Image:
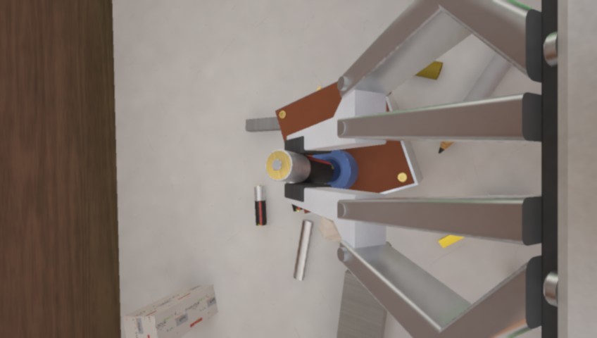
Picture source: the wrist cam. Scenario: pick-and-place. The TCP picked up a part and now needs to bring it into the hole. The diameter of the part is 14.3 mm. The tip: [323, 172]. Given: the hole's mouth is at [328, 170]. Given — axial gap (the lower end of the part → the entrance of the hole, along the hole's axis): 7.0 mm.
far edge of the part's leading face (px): [312, 172]
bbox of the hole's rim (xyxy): [317, 158, 339, 182]
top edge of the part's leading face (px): [323, 160]
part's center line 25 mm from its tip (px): [303, 169]
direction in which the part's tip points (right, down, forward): [0.48, 0.07, 0.88]
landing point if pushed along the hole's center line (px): [327, 172]
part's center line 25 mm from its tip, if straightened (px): [306, 172]
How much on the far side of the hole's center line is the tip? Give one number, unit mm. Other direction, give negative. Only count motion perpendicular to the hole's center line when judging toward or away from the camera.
1
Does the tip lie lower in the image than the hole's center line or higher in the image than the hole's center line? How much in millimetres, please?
1 mm lower
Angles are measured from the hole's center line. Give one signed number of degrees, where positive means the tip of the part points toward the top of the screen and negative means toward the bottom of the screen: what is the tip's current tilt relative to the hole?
-4.4
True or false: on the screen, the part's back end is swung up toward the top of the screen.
True
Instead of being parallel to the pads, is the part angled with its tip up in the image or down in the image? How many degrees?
4.3 degrees down
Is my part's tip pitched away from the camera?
No.
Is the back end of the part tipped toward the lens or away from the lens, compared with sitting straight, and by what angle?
Away from the lens, 3.1°
